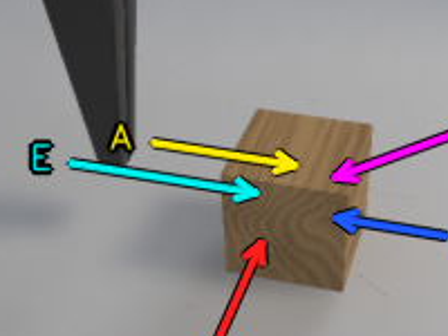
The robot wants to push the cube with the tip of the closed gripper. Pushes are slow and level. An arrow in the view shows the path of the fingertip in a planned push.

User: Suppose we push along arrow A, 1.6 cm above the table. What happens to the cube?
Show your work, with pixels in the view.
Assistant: The push goes from [154, 142] to [294, 165].
In the view, it goes mostly right.
The center of mass is at [299, 198]. Projected to the push's height, it's at [299, 190].
The push's line passes above the center of mass.
Pushing right, above the center of mass, turns it clockwise.
Answer: It slides, and turns clockwise by about 20° (seen from above).
